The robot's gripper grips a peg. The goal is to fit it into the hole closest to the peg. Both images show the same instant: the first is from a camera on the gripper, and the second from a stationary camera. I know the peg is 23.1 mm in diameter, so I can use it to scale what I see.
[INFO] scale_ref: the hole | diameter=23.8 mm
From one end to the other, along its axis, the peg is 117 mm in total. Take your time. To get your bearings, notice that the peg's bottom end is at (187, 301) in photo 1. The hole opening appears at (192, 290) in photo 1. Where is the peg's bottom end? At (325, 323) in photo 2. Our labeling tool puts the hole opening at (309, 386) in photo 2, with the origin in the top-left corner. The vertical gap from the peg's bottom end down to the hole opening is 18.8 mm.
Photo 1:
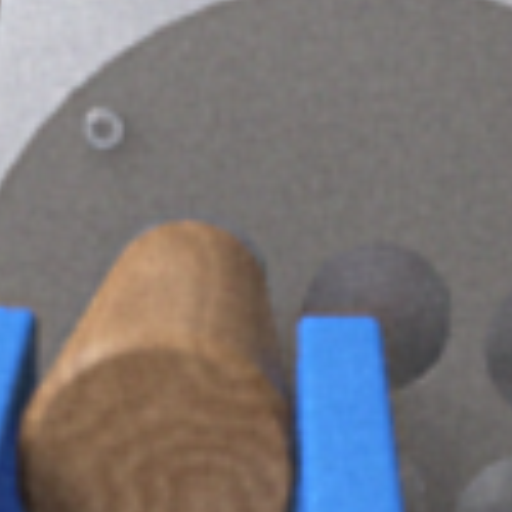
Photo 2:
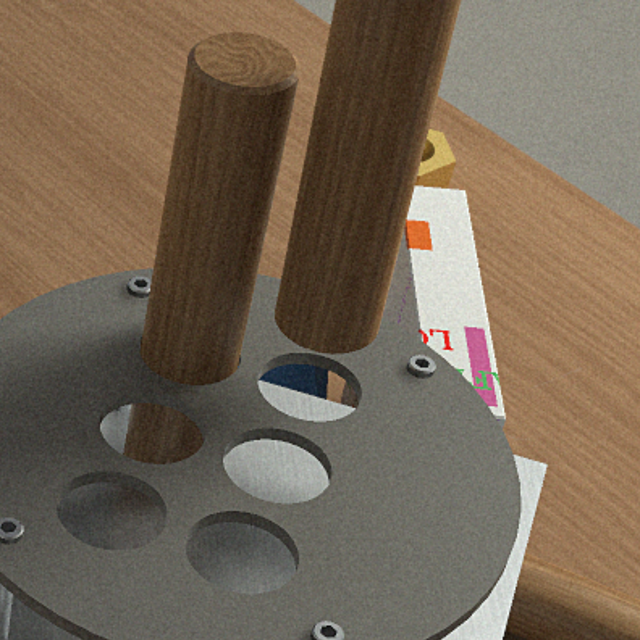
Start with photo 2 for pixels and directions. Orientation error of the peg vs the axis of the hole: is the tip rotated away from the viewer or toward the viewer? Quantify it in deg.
1 degree away
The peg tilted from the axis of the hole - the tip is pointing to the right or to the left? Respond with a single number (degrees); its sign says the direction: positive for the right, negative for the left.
1
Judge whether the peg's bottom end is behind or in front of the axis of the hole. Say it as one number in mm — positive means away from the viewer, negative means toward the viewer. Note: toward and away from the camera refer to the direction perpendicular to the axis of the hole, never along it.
0
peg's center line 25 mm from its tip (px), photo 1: (183, 324)
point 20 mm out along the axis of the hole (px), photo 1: (187, 302)
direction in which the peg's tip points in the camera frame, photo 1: [-0.04, -0.10, 0.99]
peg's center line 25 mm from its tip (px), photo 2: (345, 234)
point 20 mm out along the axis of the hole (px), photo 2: (326, 319)
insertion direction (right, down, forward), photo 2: [-0.02, 0.71, 0.70]
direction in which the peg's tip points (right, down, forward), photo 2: [0.00, 0.71, 0.71]
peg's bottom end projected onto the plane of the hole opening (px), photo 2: (310, 386)
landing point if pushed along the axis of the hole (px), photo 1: (191, 289)
